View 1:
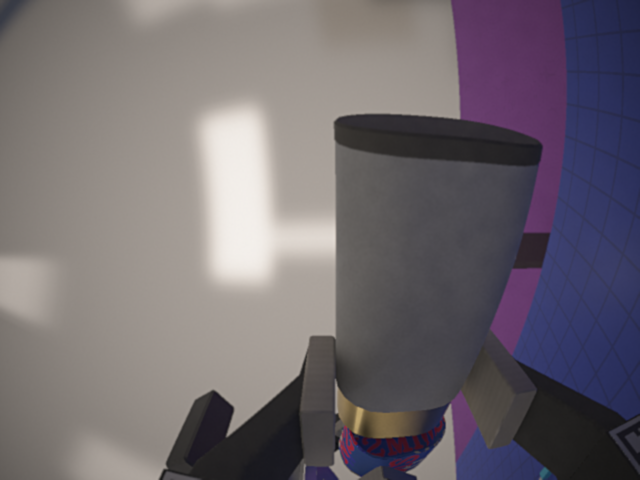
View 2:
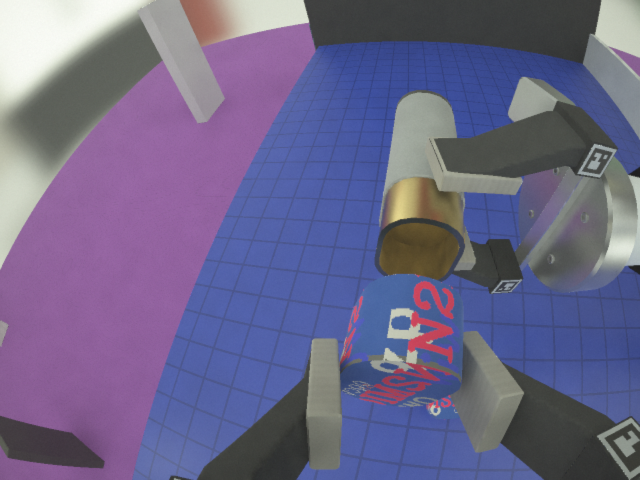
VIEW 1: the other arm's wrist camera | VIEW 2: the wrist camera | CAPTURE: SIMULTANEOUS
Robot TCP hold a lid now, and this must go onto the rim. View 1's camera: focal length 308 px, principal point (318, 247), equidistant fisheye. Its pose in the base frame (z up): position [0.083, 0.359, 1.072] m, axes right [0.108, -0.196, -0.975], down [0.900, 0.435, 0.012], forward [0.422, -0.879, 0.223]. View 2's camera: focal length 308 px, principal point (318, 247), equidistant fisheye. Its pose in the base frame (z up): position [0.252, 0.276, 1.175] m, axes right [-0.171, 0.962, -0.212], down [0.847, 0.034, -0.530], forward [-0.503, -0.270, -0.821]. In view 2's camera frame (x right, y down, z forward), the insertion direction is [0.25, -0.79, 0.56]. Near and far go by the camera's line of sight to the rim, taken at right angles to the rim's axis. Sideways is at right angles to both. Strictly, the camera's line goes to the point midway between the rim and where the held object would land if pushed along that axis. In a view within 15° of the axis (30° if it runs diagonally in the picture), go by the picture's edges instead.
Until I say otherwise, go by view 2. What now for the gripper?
Tilt the lid's tail end 5.9 degrees to the far side, pivoting on its leading end. Roll it 11.1 degrees counterclockwise, as seen from its tail end. Move the lid 2.6 mm right and 6.2 mm to the near side. Then push it straight on.

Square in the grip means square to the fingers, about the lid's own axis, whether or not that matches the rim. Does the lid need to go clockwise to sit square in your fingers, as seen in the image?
No

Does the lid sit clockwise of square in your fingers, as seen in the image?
Yes
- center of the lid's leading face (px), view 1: (398, 421)
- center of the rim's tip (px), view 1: (392, 401)
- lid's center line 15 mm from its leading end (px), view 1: (390, 434)
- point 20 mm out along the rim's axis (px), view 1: (385, 423)
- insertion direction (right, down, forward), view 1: [-0.03, -0.87, -0.50]
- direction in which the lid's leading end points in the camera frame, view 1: [0.07, -0.86, -0.50]
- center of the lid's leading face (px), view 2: (404, 313)
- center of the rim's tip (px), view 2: (417, 256)
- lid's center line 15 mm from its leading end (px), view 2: (399, 349)
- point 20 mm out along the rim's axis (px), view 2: (412, 301)
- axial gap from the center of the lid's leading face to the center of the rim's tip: 22.1 mm
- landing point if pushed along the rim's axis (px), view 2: (410, 265)
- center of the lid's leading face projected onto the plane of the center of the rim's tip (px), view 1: (407, 396)

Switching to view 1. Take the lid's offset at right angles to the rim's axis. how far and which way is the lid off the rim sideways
5.5 mm right

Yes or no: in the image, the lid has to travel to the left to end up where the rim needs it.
Yes
